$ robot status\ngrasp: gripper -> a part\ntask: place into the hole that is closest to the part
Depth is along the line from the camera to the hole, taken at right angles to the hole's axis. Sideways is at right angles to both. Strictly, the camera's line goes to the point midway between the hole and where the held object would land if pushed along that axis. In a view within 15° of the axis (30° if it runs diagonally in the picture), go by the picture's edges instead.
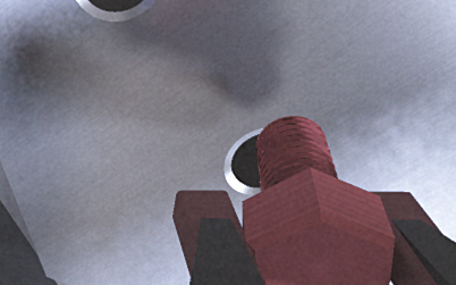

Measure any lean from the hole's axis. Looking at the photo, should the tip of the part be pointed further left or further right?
It should be pointed further left.
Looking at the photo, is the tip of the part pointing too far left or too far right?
It's pointing too far right.
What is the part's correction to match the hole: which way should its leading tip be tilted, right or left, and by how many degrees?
Left, 9 degrees
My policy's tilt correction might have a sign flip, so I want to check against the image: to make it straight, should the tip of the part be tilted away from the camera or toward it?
The tip should be tilted toward the camera.
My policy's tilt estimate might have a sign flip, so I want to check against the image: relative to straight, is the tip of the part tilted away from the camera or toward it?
The tip is tilted away from the camera.
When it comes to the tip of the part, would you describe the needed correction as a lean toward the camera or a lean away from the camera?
Toward
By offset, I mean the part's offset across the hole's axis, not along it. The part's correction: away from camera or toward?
Away from the camera.
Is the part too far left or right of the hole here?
right
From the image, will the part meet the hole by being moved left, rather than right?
Yes
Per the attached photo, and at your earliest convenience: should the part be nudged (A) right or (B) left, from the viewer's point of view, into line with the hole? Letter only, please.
B
